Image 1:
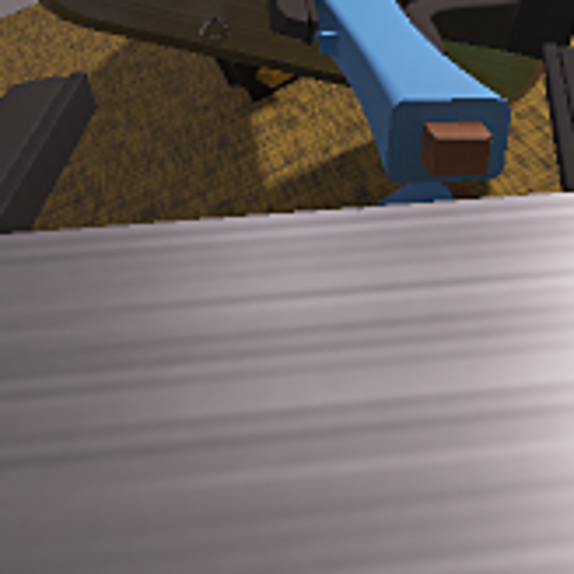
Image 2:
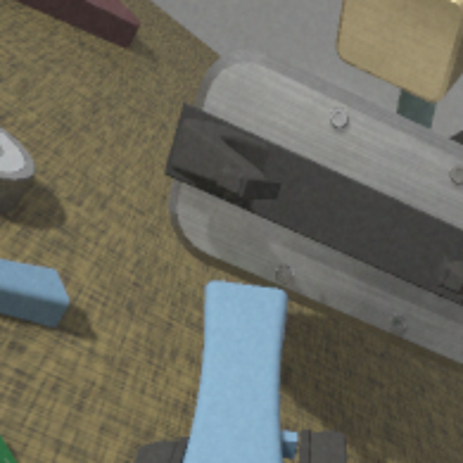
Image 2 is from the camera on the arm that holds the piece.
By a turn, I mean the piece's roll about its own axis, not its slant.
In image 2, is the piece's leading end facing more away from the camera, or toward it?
away
